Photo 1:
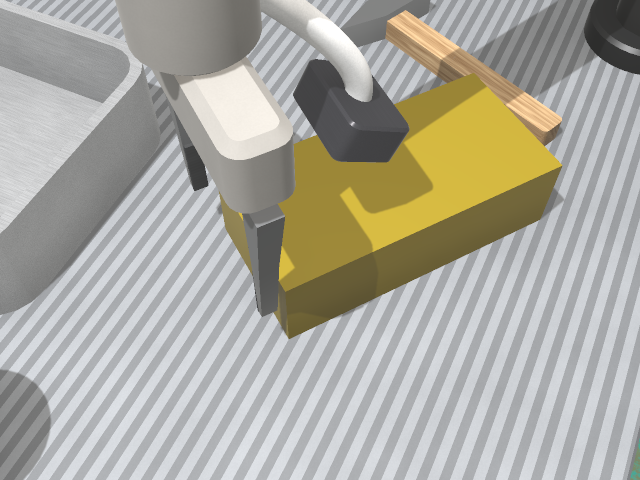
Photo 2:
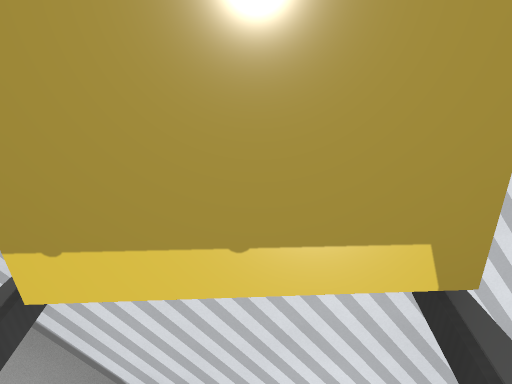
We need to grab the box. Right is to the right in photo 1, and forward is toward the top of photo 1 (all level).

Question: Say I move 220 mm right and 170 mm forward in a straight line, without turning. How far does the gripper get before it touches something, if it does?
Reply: About 6 mm
